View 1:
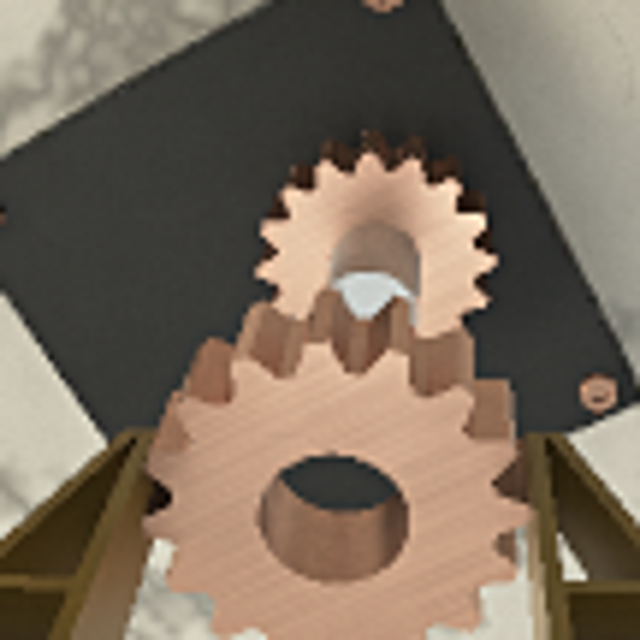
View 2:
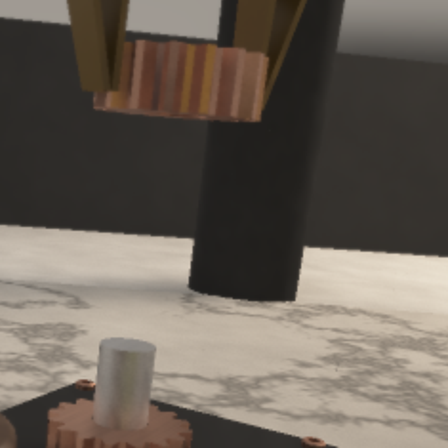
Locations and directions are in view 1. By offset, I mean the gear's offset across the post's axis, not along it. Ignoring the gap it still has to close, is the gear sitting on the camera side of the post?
Yes
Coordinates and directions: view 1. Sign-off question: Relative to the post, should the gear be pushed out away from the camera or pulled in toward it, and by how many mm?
Out away from the camera, 8 mm
